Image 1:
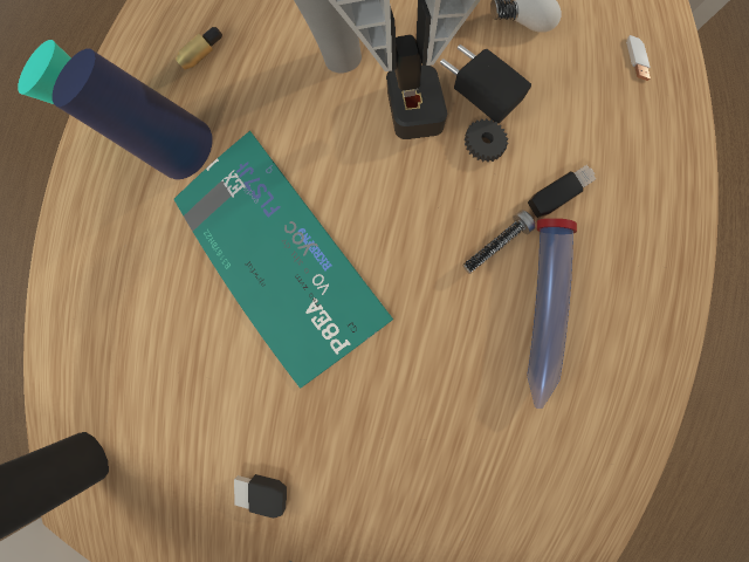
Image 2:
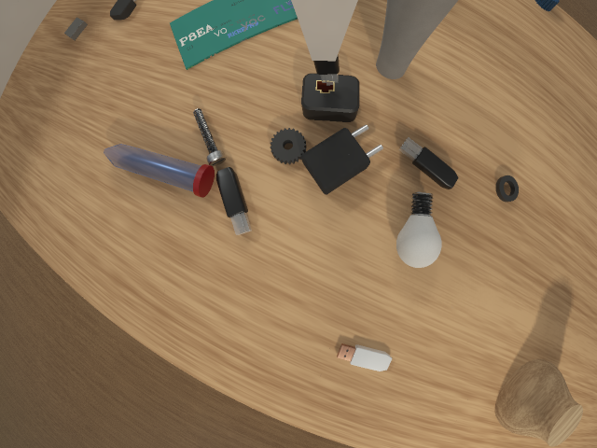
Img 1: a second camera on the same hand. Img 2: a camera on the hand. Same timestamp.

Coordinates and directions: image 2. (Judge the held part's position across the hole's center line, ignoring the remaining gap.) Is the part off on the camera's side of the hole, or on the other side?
the other side
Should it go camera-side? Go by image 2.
Yes.
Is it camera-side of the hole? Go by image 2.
No.
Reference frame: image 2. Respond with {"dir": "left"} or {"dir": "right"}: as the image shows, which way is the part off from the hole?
{"dir": "right"}
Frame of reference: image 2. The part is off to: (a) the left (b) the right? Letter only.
b
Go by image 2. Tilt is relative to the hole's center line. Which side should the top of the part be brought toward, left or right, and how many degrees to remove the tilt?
Right, 8°
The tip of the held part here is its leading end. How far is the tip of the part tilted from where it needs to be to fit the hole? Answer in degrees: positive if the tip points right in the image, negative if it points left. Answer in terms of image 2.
+8°
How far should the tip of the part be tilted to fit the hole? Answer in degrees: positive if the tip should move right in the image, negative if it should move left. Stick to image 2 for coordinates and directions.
-8°
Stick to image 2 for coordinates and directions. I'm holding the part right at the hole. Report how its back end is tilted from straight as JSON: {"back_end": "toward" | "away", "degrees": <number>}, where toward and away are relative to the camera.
{"back_end": "away", "degrees": 3}
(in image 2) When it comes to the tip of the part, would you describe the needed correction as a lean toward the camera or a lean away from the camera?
Away
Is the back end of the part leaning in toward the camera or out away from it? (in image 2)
away
